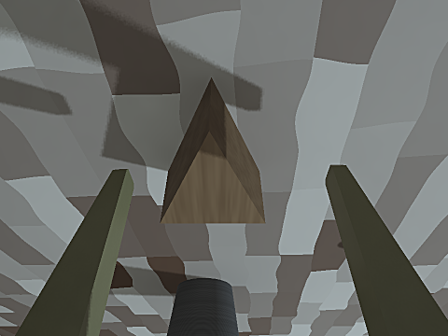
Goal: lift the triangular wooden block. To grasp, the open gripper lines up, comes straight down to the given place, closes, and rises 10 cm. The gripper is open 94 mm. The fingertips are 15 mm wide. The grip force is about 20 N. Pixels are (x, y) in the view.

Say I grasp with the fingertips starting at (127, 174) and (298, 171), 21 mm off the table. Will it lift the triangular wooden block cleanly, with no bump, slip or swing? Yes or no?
Yes
